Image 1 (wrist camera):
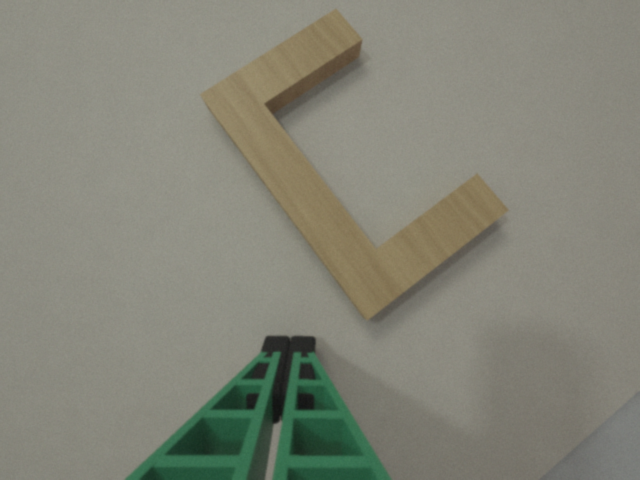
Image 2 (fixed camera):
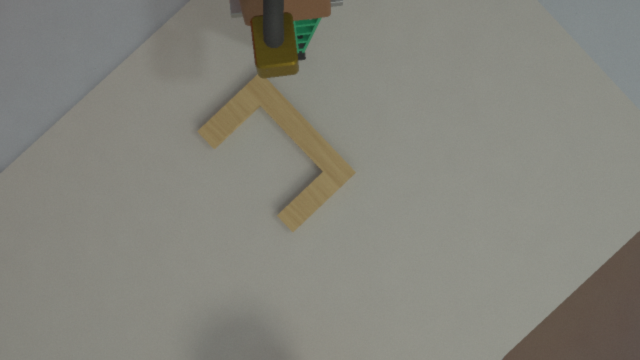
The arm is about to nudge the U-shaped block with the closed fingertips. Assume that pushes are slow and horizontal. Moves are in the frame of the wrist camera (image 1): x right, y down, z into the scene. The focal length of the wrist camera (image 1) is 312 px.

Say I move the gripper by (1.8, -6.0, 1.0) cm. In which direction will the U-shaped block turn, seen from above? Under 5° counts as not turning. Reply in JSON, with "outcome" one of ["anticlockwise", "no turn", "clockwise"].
{"outcome": "anticlockwise"}

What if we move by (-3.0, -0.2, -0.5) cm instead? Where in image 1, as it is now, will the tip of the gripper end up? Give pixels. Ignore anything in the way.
(212, 347)
